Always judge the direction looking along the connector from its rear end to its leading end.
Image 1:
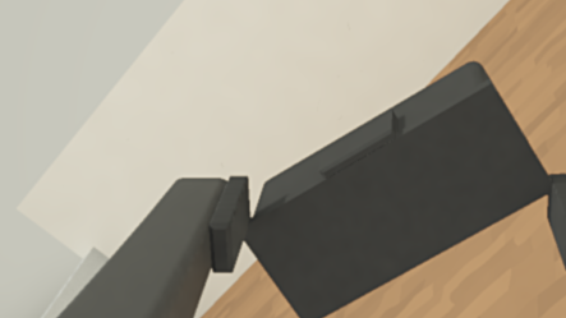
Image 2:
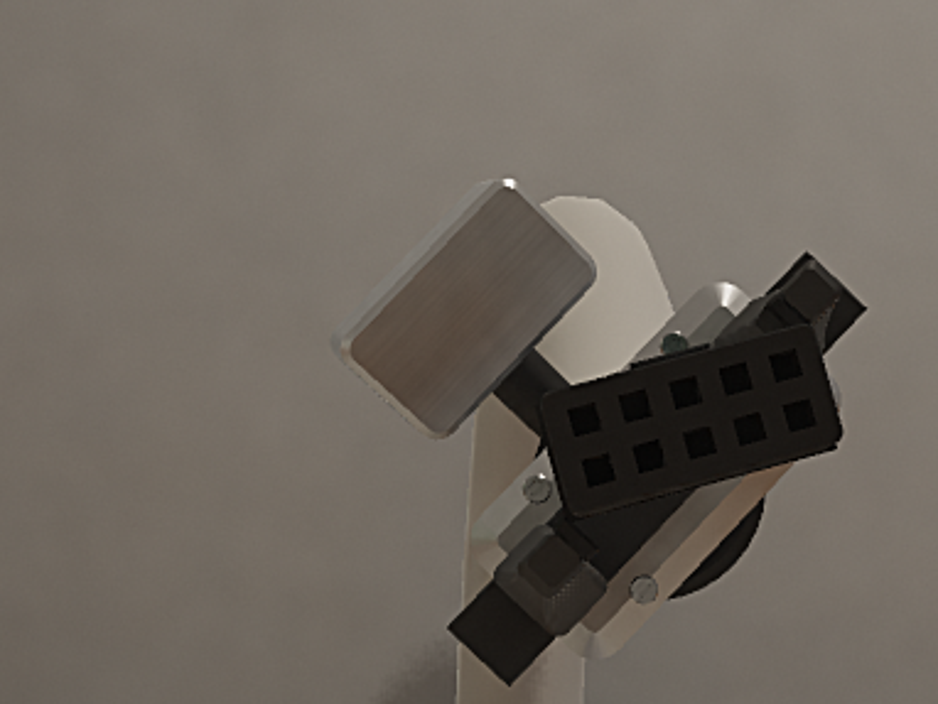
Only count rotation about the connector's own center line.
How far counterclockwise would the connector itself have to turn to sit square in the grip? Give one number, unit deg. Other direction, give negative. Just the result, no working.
-31
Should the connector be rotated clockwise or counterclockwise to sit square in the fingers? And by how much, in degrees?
Clockwise, 31°
